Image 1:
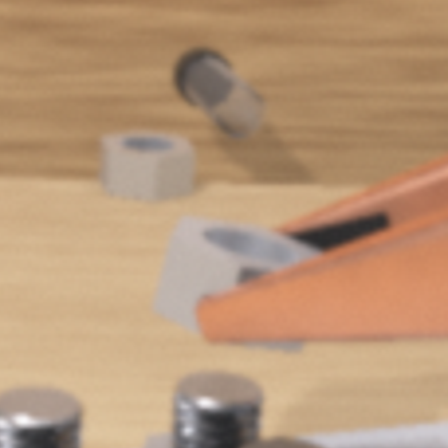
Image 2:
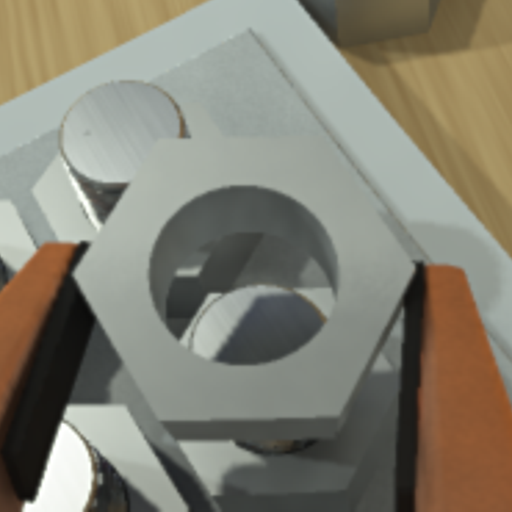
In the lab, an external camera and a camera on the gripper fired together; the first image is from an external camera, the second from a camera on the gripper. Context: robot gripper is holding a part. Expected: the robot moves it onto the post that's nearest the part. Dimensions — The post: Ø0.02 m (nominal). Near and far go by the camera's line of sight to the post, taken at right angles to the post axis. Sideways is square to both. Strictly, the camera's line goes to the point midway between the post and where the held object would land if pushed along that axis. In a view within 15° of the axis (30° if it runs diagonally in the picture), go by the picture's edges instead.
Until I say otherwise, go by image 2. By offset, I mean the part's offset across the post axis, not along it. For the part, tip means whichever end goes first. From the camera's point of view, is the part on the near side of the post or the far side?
The near side.
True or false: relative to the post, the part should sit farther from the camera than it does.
True
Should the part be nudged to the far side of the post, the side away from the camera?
Yes
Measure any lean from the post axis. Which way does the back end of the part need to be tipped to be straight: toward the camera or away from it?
The back end needs to be tipped away from the camera.
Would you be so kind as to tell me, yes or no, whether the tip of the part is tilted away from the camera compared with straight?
Yes
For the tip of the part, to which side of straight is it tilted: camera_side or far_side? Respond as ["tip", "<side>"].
["tip", "far_side"]
